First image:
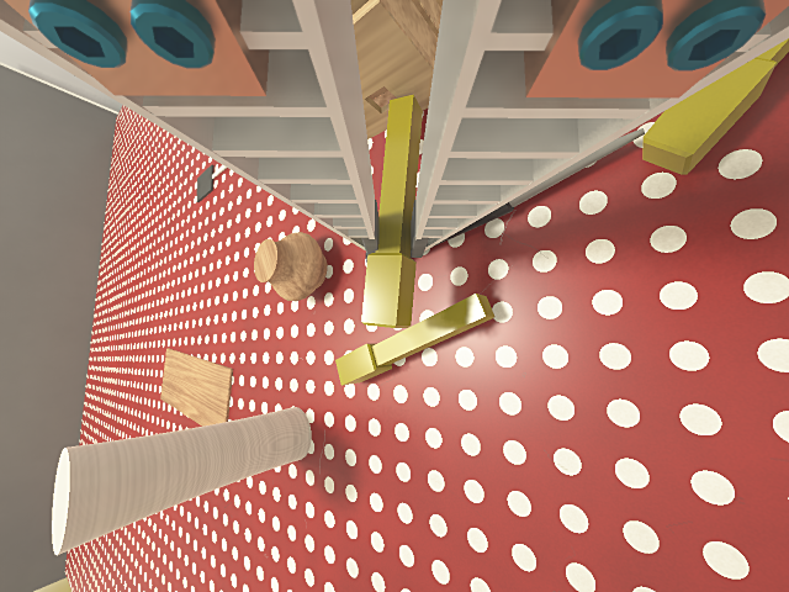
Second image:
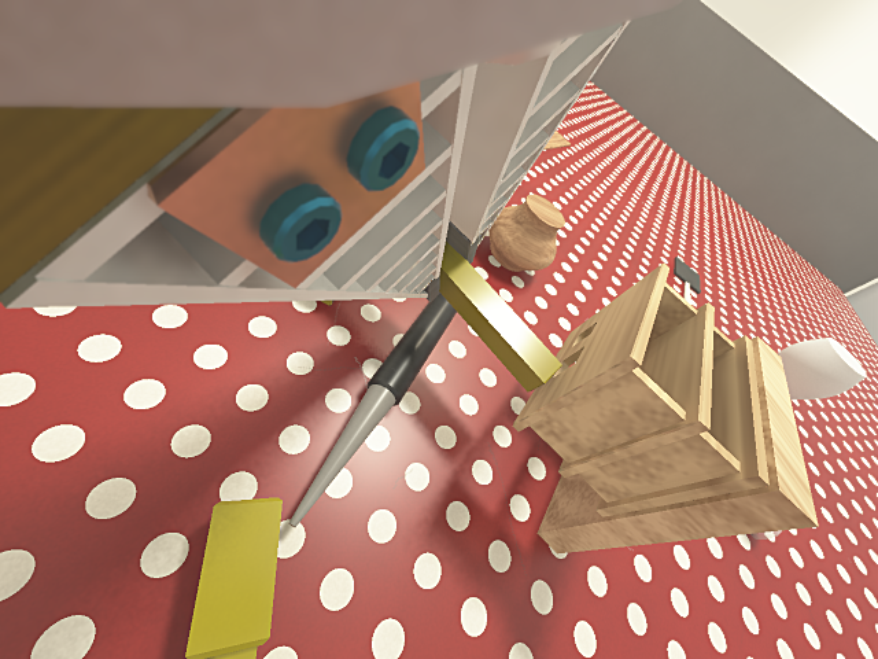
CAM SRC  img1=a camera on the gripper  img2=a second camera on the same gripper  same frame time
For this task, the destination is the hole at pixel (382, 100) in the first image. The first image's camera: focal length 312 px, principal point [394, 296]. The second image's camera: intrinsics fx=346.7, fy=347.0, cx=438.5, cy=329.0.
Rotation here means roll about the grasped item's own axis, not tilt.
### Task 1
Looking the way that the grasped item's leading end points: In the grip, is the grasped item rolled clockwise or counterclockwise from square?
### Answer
counterclockwise
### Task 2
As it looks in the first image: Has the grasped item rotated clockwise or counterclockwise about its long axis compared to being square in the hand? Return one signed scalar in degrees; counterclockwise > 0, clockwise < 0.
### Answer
25
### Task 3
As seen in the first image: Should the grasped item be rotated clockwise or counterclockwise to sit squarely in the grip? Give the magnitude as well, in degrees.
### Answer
25° clockwise
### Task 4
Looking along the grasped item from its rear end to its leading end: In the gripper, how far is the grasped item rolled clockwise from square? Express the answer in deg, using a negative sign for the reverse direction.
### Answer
-25
